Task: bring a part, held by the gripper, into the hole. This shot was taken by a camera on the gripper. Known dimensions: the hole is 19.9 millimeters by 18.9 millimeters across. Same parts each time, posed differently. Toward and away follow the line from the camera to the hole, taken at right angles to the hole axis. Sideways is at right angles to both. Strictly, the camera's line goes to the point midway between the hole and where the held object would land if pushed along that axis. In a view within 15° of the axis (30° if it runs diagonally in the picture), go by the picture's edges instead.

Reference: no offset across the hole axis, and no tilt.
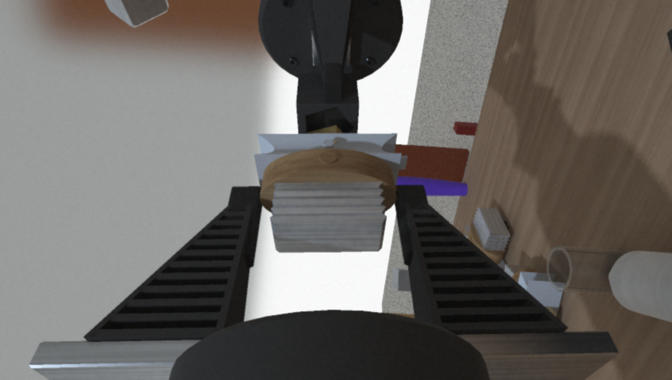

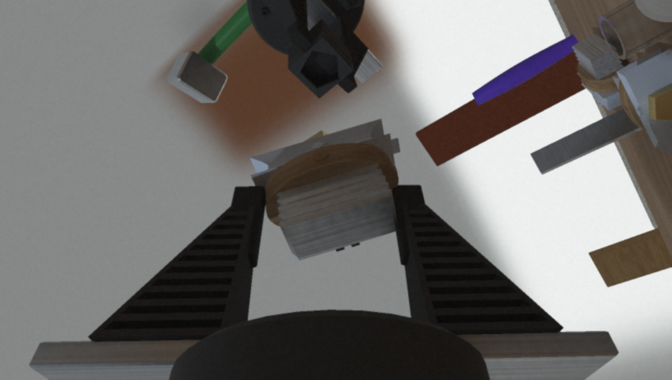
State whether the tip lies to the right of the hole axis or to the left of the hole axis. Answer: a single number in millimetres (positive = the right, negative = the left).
-3.7
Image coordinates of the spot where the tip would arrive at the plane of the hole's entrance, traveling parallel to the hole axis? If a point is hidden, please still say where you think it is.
(314, 74)

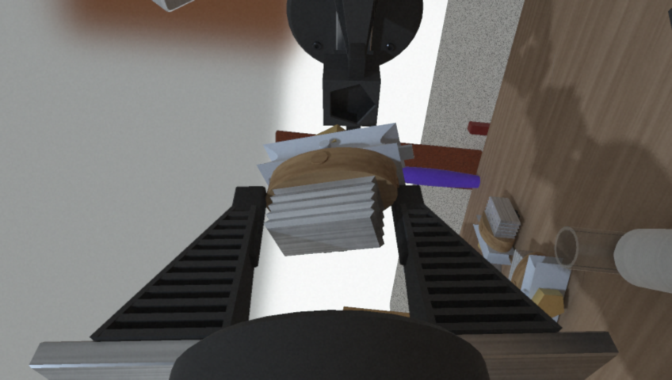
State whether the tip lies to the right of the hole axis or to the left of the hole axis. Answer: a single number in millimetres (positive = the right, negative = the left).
-5.8
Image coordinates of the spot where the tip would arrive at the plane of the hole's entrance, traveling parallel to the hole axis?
(337, 104)

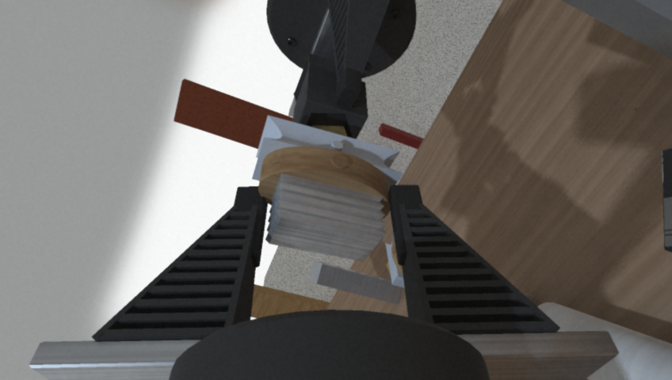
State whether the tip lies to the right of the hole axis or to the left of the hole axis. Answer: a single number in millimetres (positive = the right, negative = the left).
+0.1
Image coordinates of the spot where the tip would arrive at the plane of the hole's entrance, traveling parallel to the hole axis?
(328, 131)

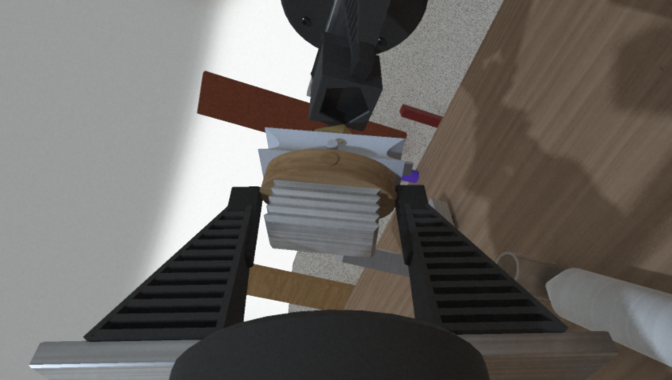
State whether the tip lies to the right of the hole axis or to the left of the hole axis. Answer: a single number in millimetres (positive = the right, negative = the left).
-3.3
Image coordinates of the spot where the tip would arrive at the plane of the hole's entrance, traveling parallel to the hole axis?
(336, 112)

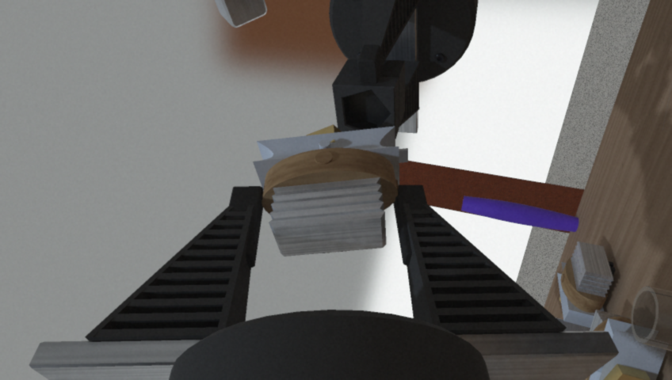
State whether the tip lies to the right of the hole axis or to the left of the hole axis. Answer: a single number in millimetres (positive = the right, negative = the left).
-7.4
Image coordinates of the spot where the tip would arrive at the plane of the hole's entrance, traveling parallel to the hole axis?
(339, 123)

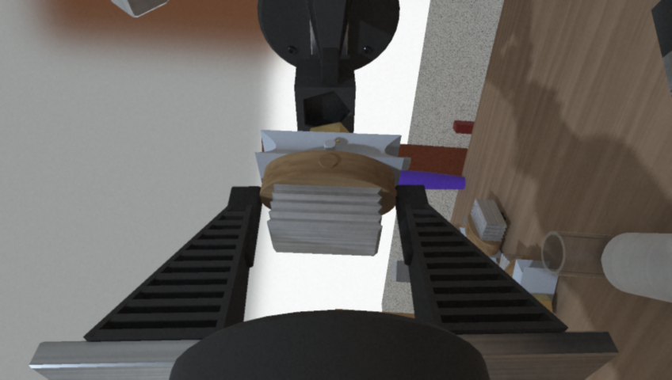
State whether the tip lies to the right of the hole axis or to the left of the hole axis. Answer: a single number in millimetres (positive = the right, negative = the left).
+2.5
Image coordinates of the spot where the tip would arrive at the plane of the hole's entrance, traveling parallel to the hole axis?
(331, 112)

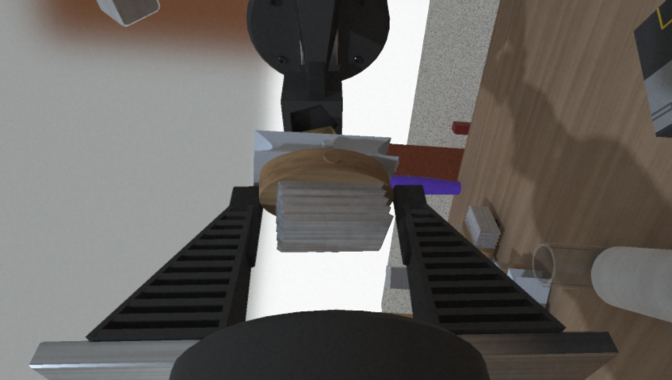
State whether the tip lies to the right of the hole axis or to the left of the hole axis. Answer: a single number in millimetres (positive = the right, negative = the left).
+2.9
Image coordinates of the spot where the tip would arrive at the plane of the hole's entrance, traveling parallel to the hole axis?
(319, 124)
